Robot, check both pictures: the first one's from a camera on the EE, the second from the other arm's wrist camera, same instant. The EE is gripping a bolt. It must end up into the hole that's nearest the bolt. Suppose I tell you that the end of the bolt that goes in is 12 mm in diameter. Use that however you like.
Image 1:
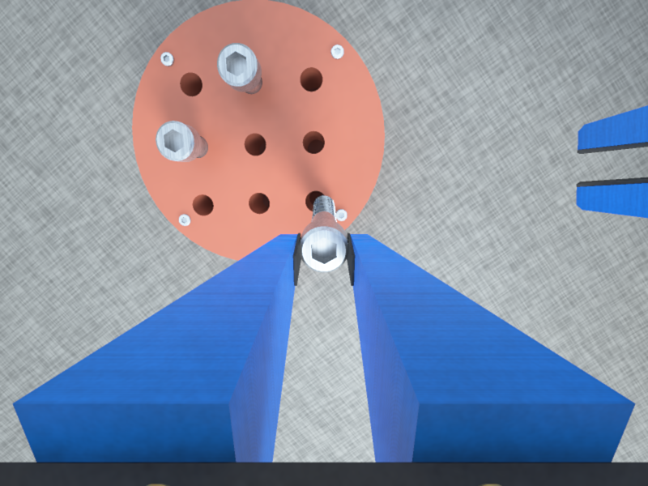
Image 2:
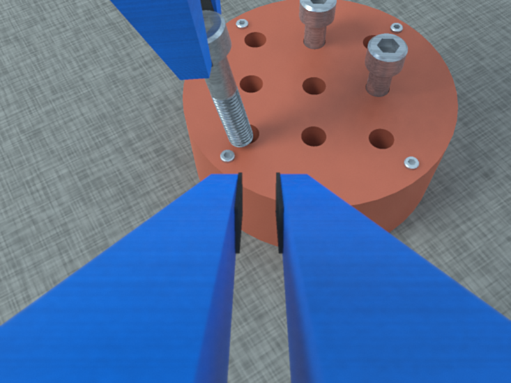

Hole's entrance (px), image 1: [315, 201]
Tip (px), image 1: [324, 205]
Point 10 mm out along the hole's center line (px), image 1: [315, 202]
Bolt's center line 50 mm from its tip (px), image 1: [324, 233]
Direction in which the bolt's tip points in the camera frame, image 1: [0.00, -0.35, 0.94]
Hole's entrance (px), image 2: [246, 133]
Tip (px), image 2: [241, 137]
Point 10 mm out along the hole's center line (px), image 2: [245, 121]
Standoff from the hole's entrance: 0.0028 m
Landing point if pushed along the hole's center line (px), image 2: [241, 141]
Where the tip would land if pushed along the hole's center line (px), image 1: [324, 205]
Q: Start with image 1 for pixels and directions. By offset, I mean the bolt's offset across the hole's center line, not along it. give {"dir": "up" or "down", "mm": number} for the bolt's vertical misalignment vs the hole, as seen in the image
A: {"dir": "down", "mm": 2.0}
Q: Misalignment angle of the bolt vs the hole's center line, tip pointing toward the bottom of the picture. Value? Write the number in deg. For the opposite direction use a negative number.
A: -10
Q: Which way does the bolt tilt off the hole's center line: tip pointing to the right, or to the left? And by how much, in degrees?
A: Left, 1°
